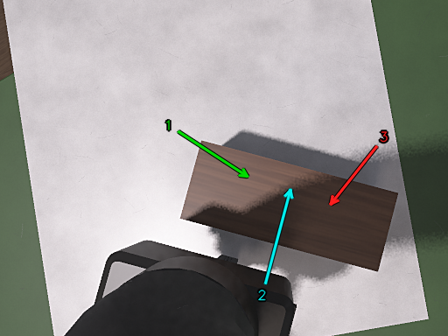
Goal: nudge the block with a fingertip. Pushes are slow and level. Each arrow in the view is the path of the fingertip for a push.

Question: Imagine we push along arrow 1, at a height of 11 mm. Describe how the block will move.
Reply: It slides along with almost no turn.
